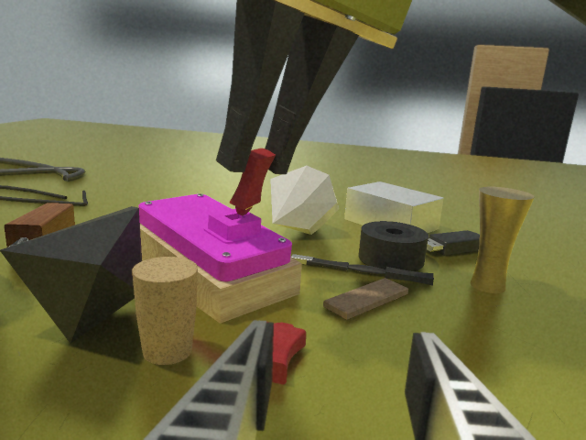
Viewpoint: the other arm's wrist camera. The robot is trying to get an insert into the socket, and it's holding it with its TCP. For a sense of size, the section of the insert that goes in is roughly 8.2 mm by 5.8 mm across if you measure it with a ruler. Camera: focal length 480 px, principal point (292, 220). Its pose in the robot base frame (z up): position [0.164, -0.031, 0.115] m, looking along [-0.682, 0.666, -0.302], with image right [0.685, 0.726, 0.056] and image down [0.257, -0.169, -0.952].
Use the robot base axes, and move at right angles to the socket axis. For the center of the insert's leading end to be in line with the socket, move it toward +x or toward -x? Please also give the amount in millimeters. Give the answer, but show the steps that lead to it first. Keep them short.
Move to the right ≈ -3.3 mm, along [0.62, 0.78, -0.05]
Move further from the camera ≈ -0.9 mm, along [-0.78, 0.62, 0.06]
x: -3.3 × 0.62 + -0.9 × -0.78 = -1.3 mm
=> 1.3 mm -x
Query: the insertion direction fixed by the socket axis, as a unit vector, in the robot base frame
[-0.08, 0.00, -1.00]
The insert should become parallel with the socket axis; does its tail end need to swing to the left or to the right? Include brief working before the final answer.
Leading end at (241, 213)
30 mm back along its center line: (258, 160)
If it were straight, that would be at (245, 157)
The difference has a component of 13.0 px to the right
At about 2.01 px/mm, that's 13.0 / 2.01 = 6.5 mm
Its tail end leans asin(6.5 / 30) = 13° that way, so its leading end points to the left
=> Left
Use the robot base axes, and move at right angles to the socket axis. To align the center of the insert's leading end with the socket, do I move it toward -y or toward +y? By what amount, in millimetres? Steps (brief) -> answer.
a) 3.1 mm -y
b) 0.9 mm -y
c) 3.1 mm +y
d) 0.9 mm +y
Move to the right ≈ -3.3 mm, along [0.62, 0.78, -0.05]
Move further from the camera ≈ -0.9 mm, along [-0.78, 0.62, 0.06]
y: -3.3 × 0.78 + -0.9 × 0.62 = -3.1 mm
=> a
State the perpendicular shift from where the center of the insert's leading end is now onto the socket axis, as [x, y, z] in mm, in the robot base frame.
[-1.3, -3.1, 0.1]
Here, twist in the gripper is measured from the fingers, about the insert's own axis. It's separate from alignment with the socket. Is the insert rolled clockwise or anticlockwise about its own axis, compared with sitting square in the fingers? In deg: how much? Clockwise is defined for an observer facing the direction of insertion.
Unclear from this view: somewhere between 17 deg anticlockwise and 46 deg anticlockwise. I'd look again from closer, or from another side.
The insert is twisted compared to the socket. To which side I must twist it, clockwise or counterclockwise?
Clockwise
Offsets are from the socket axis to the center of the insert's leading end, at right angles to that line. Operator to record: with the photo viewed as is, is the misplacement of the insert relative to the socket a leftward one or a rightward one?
Rightward
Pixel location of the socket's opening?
(235, 216)
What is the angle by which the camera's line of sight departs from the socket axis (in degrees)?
69
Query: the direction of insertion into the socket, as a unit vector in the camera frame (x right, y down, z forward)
[-0.11, 0.93, 0.35]
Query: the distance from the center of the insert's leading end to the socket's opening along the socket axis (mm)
1.5
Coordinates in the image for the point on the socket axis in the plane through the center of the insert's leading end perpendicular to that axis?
(235, 213)
